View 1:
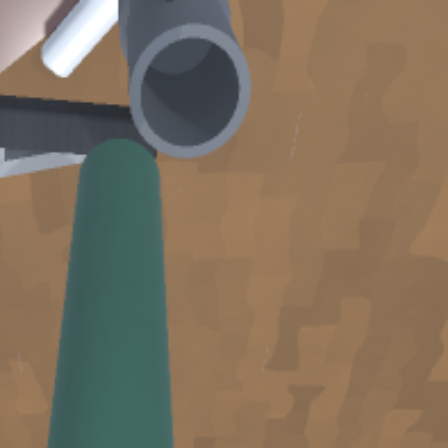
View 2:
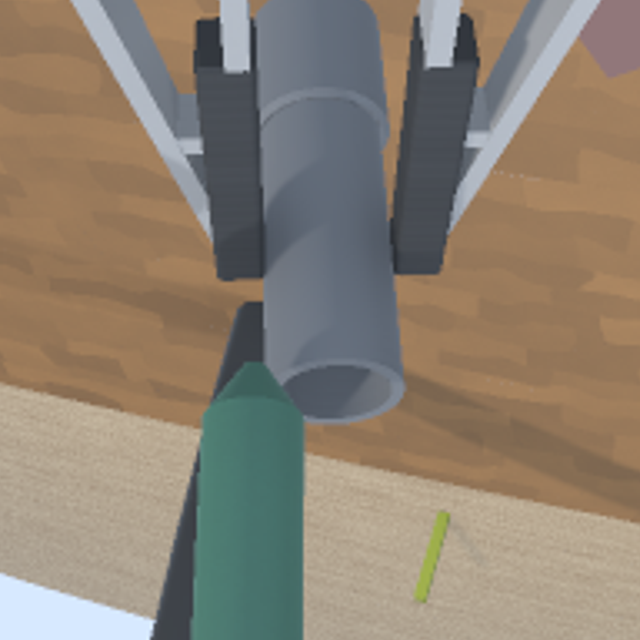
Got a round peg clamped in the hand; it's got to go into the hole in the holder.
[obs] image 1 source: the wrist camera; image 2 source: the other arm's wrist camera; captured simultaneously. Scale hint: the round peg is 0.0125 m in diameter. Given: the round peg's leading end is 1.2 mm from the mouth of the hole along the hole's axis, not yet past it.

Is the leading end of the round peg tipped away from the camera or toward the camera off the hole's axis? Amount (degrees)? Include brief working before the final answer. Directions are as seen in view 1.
If it were straight, the round peg would be seen about 18° from end-on
It's seen about 21° from end-on
Its tail end leans 21 - 18 = 3° away from the camera, so its leading end points toward the camera
Final answer: Toward, 3°
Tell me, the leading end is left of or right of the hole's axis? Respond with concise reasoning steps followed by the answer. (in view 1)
Leading end at (119, 162), hole at (189, 94)
Gap along the axis ≈ 1.2 mm
Pushed straight in, it lands at (119, 159)
Its miss has a component of 76.5 px left
Scale that way ≈ 6.44 px/mm
Offset = 76.5 / 6.44 = 11.9 mm
Final answer: Left
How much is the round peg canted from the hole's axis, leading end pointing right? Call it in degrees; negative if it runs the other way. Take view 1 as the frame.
+1
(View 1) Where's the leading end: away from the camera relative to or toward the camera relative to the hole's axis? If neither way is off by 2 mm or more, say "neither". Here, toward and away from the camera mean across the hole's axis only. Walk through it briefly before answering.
View 1: leading end at (119, 162), hole at (189, 94)
View 2: leading end at (254, 367), hole at (335, 393)
Let g be the gap along the axis, d the offset away from view 1's camera, and s the offset to the right in view 1
s ≈ -11.9 mm
In view 1 it looks 5.9 mm out along the axis: 0.26 g + 0.95 d + 0.15 s = 5.9
In view 2 it looks -3.8 mm out along the axis: 0.88 g + 0.09 d + 0.46 s = -3.8
Solving: g = 1.1 mm, d = 7.8 mm
Final answer: Away
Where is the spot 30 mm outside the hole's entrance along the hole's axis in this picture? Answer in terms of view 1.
(205, 162)
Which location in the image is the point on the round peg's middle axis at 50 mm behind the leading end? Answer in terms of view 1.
(114, 328)
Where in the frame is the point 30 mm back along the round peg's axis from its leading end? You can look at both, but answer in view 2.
(248, 599)
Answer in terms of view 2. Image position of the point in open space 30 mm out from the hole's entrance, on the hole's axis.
(348, 611)
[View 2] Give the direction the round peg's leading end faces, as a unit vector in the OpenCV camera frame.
[-0.01, -0.87, 0.50]
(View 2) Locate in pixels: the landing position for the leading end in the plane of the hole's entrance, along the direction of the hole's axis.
(254, 359)
